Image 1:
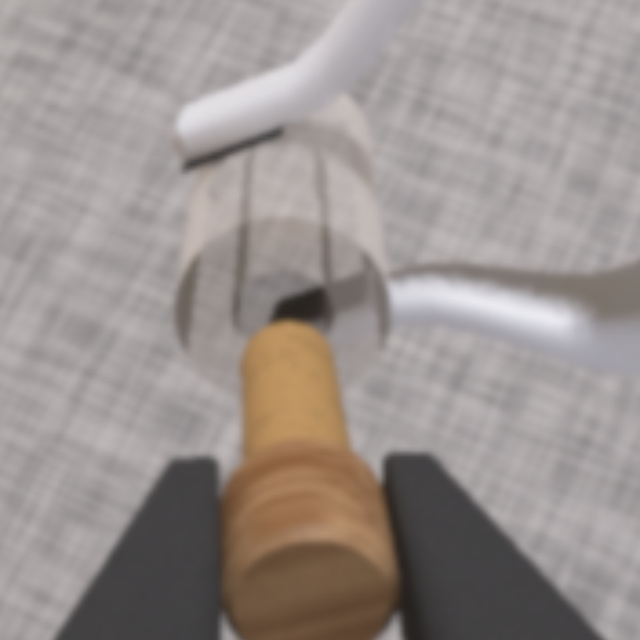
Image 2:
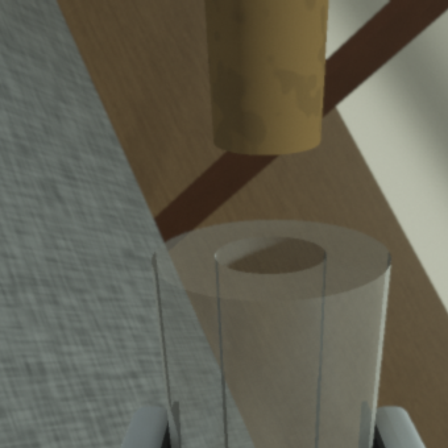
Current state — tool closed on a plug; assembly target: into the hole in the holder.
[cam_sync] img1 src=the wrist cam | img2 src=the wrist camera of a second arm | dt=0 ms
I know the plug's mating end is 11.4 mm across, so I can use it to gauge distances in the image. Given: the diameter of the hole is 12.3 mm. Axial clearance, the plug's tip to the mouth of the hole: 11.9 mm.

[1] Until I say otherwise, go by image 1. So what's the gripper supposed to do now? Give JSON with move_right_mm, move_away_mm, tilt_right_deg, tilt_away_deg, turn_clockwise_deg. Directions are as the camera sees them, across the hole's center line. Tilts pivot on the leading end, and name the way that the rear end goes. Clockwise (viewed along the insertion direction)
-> {"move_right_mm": -0.7, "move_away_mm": -0.1, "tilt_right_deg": -3, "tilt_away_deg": 2, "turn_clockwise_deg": 0}
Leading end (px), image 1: (287, 364)
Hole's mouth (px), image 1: (282, 315)
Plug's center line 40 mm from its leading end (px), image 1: (307, 565)
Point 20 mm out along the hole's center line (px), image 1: (281, 399)
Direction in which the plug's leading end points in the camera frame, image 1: [0.00, -0.40, 0.91]
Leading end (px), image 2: (266, 141)
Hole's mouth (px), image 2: (270, 253)
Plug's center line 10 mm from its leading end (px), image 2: (266, 25)
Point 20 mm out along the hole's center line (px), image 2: (269, 48)
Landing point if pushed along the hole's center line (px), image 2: (267, 255)
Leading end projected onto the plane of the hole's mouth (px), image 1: (288, 316)
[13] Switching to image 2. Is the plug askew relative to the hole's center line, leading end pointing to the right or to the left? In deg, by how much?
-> 0 deg
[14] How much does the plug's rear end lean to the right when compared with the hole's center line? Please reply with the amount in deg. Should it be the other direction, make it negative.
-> 0
